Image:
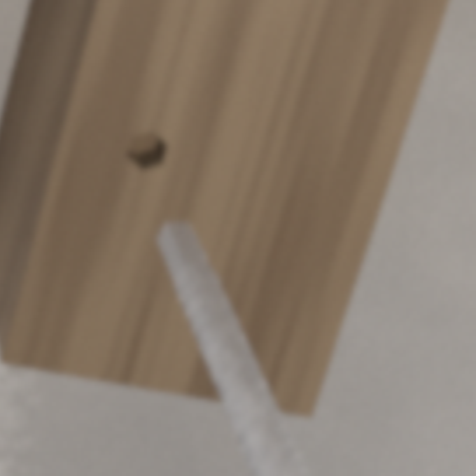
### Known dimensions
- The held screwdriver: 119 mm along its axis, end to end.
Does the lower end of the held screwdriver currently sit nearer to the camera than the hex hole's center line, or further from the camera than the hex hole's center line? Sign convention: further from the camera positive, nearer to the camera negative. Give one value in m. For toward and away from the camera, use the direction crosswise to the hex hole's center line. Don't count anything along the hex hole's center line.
0.0008
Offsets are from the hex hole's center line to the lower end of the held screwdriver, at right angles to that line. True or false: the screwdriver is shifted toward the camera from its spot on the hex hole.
False
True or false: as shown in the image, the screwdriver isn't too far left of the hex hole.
False
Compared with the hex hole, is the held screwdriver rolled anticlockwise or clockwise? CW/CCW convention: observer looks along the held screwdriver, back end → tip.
Clockwise
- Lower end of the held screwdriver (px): (176, 237)
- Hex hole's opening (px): (147, 150)
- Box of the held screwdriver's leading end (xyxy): [157, 220, 195, 253]
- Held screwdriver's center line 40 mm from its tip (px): (263, 436)
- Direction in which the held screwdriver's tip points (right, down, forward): [-0.36, -0.48, 0.80]
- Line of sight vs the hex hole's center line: 22 degrees
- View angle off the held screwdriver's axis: 24 degrees
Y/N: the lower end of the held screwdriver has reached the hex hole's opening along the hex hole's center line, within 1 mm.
No
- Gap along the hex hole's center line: 0.0194 m
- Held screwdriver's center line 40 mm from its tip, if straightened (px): (263, 441)
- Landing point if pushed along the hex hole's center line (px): (143, 160)
